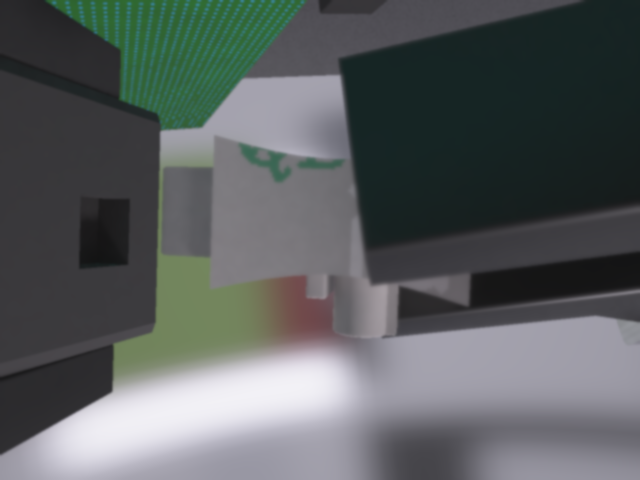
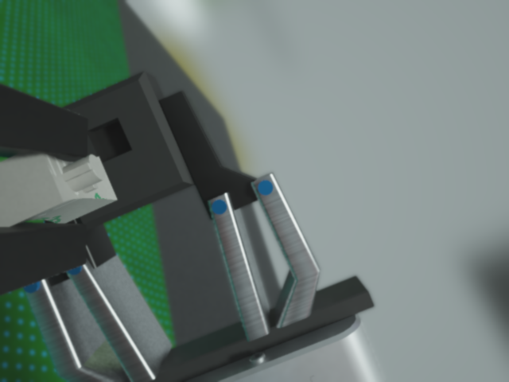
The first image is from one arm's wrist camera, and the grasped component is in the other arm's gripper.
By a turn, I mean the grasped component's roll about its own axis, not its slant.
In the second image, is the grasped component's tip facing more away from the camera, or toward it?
away

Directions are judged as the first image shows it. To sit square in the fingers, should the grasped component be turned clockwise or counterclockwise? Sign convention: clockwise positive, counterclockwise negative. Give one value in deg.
+24
